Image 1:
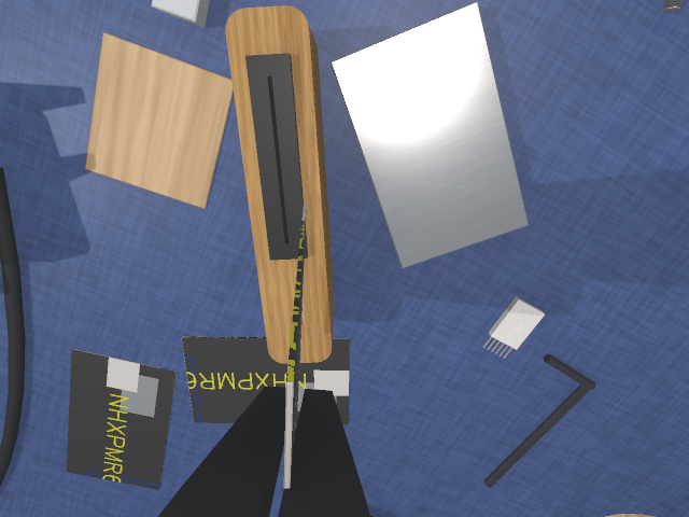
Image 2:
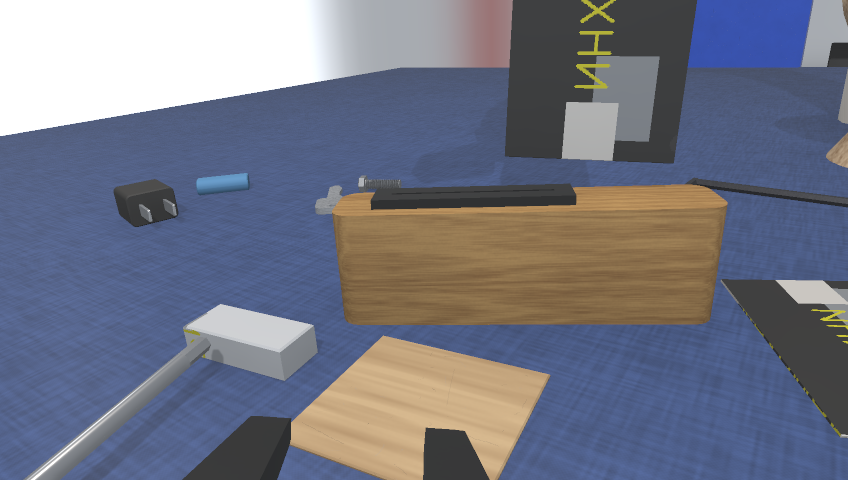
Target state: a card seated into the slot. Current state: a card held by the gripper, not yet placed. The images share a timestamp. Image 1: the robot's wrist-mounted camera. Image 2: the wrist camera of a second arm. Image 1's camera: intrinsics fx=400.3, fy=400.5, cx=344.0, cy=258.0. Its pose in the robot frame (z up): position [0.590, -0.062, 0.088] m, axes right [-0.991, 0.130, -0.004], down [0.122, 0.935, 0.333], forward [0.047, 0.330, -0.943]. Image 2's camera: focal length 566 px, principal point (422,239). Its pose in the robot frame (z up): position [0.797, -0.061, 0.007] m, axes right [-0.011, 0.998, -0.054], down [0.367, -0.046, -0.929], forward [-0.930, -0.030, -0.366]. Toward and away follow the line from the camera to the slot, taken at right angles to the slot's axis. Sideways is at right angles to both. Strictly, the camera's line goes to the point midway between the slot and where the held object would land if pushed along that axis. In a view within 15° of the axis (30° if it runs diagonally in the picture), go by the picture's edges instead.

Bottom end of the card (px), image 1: (302,279)
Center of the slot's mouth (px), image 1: (278,165)
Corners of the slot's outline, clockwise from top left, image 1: (267,79), (271,79), (288,240), (284,240)
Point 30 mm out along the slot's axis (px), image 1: (260,178)
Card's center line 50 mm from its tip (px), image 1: (296,373)
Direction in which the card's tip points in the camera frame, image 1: [-0.07, -0.38, 0.92]
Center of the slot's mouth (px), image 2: (471,191)
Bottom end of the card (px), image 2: (586,159)
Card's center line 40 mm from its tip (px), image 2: (599,31)
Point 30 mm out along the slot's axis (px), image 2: (469,100)
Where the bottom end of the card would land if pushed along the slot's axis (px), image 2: (585,184)
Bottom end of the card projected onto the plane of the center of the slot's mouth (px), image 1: (304,271)
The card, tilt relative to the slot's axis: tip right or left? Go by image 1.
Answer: Left
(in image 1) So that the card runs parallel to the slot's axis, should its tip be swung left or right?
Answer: Right
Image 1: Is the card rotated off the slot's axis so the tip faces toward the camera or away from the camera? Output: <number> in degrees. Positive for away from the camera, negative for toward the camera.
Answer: -1
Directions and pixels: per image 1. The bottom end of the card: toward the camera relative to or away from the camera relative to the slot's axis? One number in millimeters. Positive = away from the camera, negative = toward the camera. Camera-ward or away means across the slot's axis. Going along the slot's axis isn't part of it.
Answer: 29.6
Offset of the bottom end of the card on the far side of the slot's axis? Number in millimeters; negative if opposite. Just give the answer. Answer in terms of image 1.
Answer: 29.6
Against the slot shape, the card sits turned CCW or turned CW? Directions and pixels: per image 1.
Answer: CW
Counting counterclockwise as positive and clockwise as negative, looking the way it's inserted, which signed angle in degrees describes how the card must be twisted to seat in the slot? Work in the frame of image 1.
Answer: 7°
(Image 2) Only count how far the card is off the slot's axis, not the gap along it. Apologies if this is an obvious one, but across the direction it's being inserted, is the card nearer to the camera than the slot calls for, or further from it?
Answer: further
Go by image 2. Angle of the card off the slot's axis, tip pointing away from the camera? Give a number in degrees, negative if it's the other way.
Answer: -4
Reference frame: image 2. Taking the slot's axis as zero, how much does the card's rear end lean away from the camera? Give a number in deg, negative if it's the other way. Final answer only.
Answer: 4
